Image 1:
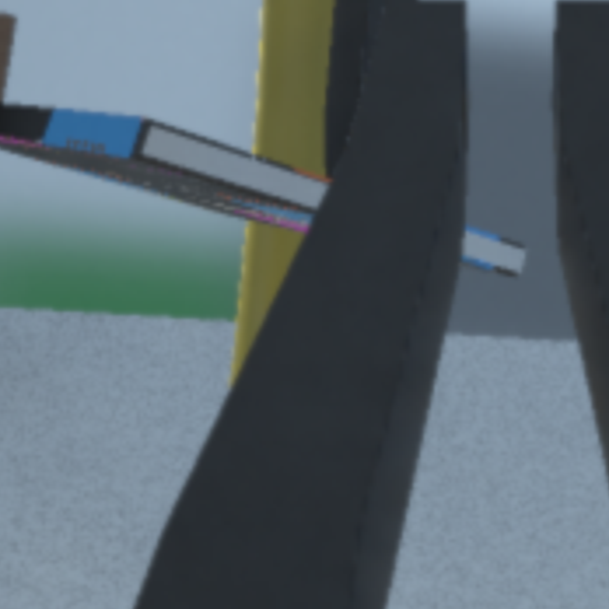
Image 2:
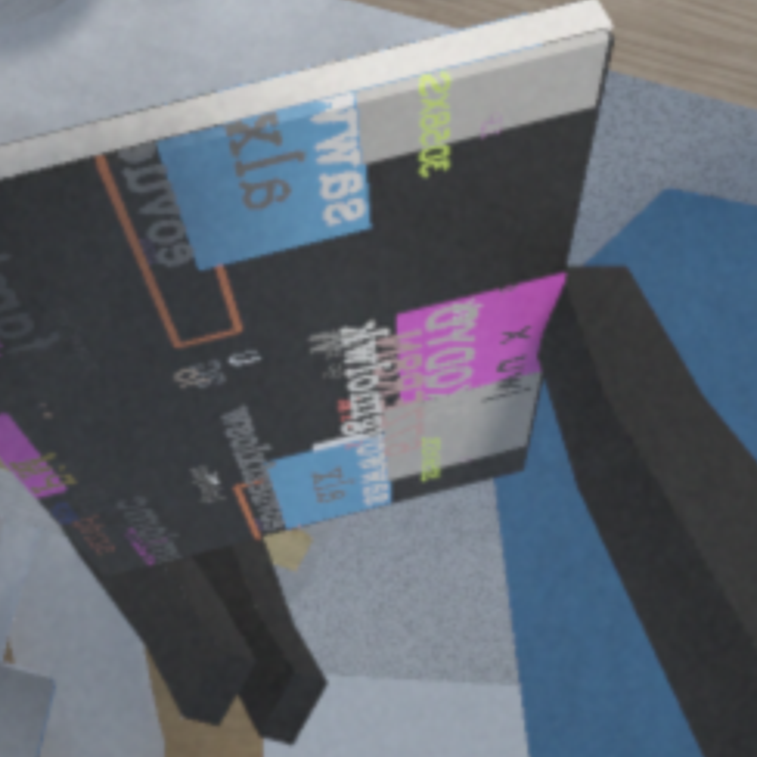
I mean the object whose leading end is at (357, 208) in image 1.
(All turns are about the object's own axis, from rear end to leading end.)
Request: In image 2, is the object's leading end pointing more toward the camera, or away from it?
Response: away
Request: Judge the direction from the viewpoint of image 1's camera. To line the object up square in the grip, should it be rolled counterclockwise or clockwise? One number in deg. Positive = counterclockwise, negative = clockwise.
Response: 12
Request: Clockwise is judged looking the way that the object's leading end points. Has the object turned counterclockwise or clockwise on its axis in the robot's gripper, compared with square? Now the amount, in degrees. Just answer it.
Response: counterclockwise, 12°
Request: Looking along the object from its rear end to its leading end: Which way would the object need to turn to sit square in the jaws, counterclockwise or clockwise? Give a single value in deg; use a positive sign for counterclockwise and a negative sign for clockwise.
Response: -12
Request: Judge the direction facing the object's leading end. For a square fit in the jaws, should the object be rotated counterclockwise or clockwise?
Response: counterclockwise
